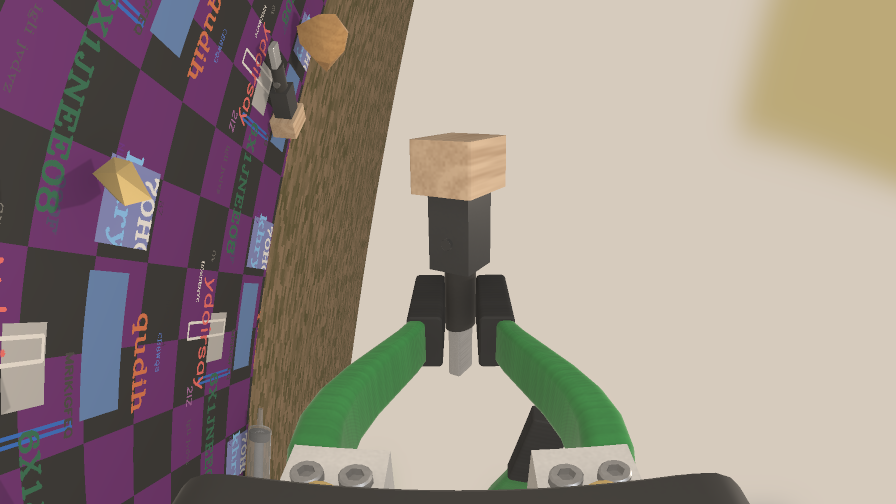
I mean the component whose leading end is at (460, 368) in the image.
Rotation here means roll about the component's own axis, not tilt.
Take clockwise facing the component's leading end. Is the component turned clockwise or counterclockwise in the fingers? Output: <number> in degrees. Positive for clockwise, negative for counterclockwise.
-30
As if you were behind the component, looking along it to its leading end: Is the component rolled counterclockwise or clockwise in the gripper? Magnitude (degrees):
30° clockwise
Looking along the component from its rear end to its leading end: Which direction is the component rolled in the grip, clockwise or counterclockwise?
Clockwise
